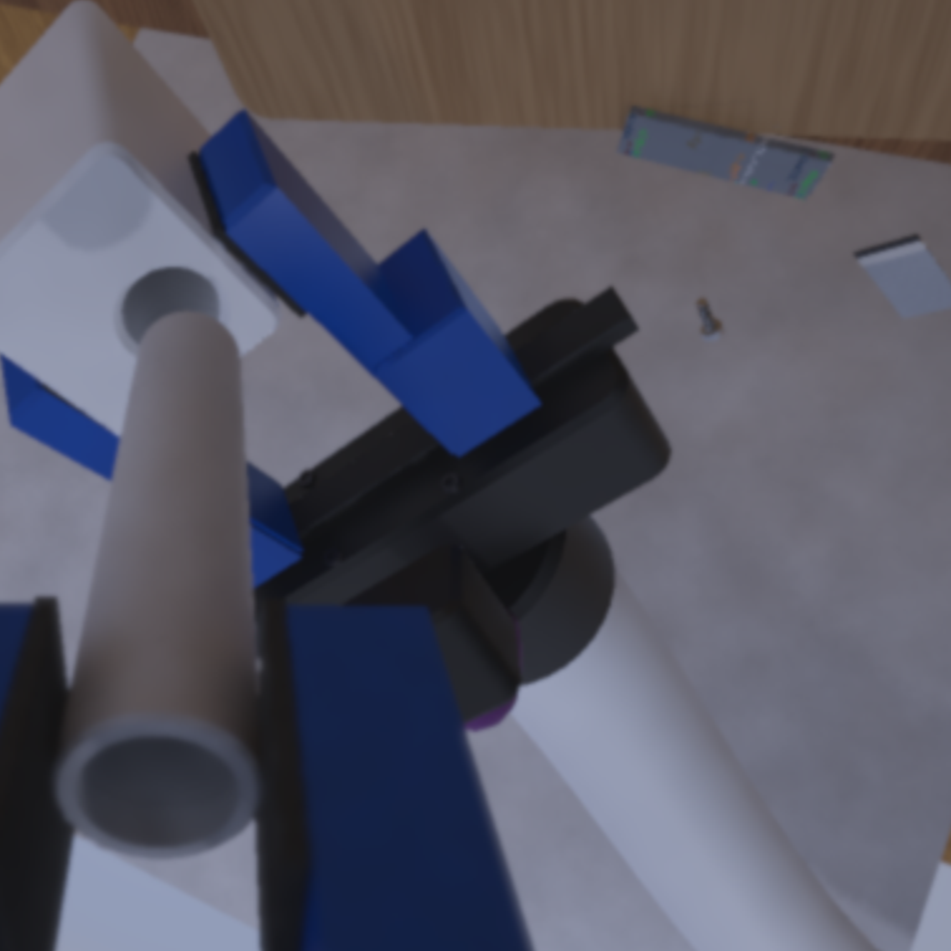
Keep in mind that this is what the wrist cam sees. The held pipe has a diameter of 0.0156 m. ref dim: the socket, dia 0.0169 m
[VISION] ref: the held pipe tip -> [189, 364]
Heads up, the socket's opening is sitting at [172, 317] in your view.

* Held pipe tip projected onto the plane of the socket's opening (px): [171, 279]
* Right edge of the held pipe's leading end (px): [240, 355]
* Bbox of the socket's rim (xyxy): [122, 272, 221, 358]
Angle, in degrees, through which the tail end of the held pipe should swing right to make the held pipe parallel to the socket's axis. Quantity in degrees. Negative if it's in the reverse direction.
+6
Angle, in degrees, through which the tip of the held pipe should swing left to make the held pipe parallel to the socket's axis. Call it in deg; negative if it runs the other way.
+6
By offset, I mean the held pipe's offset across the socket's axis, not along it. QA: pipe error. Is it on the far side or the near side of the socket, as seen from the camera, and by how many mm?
Near side, 6.9 mm
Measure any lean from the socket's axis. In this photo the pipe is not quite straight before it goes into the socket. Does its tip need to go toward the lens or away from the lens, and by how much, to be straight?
Toward the lens, 19°
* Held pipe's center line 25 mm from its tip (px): [183, 436]
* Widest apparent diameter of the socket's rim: 100 px
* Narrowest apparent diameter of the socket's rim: 86 px
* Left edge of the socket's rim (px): [123, 327]
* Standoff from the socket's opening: 21.2 mm
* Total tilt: 20°
